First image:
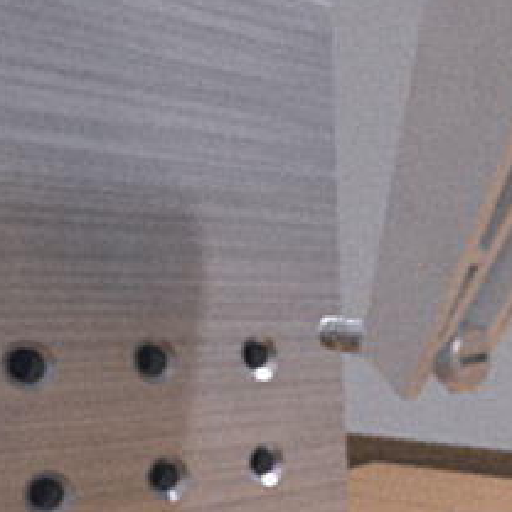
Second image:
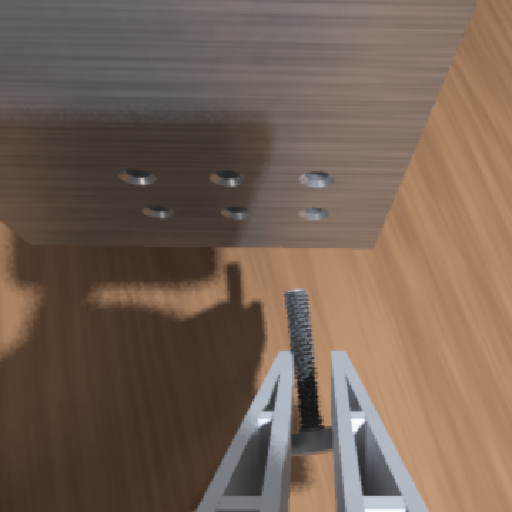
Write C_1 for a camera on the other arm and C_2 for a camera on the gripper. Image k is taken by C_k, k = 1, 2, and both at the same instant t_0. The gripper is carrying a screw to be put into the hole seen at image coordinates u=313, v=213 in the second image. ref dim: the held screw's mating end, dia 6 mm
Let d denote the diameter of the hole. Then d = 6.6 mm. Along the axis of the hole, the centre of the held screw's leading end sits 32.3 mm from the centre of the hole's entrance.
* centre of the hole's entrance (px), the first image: (266, 463)
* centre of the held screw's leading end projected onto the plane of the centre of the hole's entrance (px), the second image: (297, 167)
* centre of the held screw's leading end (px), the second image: (295, 291)

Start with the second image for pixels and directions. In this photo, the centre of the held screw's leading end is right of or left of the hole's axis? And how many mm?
left, 4.7 mm

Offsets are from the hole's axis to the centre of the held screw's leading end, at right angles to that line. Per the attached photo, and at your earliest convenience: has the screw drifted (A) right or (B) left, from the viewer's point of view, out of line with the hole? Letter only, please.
B
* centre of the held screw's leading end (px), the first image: (329, 333)
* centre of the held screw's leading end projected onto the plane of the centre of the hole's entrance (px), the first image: (235, 323)
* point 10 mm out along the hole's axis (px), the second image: (313, 244)
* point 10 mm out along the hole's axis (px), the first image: (292, 470)
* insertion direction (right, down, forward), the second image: [0.00, -0.92, 0.39]

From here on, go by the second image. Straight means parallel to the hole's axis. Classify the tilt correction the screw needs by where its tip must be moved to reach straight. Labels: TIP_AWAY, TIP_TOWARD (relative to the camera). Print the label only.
TIP_AWAY

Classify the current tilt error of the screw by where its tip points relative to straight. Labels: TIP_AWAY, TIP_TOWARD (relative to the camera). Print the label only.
TIP_TOWARD

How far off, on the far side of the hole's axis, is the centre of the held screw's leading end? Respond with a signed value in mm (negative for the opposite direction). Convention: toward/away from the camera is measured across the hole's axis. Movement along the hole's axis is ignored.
-30.8

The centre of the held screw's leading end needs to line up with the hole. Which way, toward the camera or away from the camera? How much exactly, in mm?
away, 30.8 mm

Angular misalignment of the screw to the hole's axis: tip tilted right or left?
left

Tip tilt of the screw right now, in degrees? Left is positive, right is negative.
+7°
